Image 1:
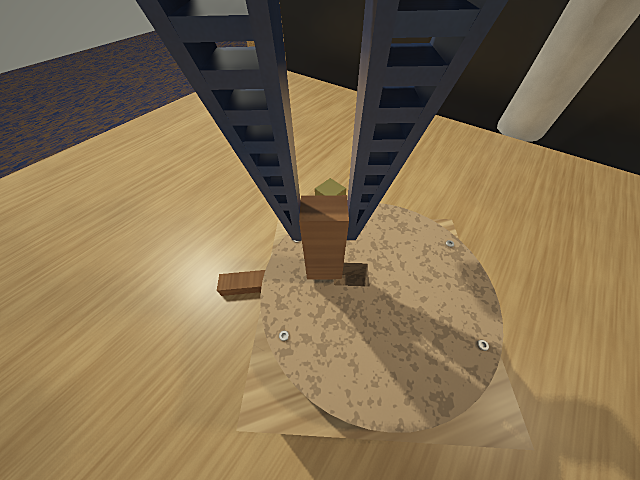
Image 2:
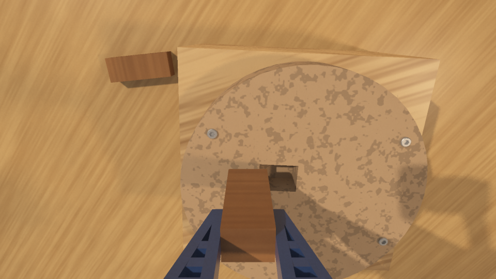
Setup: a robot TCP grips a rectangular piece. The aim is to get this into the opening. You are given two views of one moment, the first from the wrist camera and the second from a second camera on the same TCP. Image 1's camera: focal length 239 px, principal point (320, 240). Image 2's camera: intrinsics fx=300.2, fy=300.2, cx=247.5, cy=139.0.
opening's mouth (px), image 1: (351, 274)
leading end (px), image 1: (324, 268)
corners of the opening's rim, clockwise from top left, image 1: (334, 262), (367, 263), (369, 286), (333, 285)
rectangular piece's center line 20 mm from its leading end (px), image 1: (324, 246)
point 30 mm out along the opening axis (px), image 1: (357, 241)
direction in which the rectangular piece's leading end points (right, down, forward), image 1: [0.02, 0.59, 0.81]
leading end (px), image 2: (247, 181)
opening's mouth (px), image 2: (277, 178)
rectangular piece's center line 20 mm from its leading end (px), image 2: (247, 204)
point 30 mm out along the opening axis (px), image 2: (285, 213)
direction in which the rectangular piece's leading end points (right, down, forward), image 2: [0.00, -0.32, 0.95]
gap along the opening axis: 5.2 mm
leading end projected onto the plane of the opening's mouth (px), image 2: (247, 176)
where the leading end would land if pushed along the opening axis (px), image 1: (324, 272)
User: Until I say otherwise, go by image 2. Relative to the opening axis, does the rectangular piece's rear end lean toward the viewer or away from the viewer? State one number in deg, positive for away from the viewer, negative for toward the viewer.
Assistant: -0.2
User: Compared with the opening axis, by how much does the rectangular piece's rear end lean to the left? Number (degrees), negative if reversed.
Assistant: -0.1
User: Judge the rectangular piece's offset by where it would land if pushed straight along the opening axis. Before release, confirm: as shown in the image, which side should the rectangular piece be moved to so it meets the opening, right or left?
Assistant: Right
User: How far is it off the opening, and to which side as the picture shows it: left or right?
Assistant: 14.1 mm to the left
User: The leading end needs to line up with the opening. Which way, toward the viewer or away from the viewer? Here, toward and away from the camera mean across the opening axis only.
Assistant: away
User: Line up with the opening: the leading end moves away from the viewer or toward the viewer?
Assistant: away
